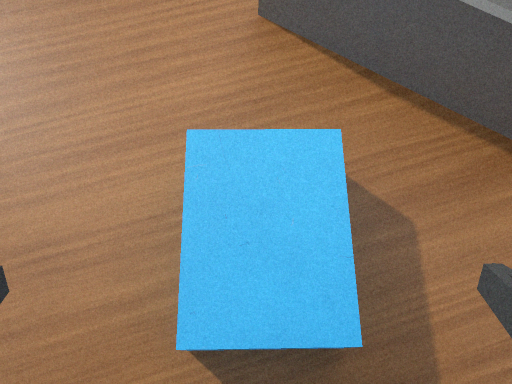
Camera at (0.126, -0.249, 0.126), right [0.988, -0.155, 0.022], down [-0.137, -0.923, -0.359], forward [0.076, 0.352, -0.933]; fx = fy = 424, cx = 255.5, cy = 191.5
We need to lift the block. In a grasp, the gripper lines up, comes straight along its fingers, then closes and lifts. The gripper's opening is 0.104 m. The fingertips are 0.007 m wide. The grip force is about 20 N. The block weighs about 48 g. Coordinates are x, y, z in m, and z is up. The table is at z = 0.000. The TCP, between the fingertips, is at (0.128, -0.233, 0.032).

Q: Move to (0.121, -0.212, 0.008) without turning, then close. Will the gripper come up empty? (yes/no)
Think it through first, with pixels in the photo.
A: Open fingertips: (28, 224) and (390, 223)
Their height above the table: 0.008 m
Way in: clear.
The fingers overlap it by 0.022 m from their tips.
Width at the pads: 0.042 m
Once gripped, the pads press on it head-on.
Weight: about 48 g
Center of mass: (264, 239)
The pads can hold that.
Answer: no
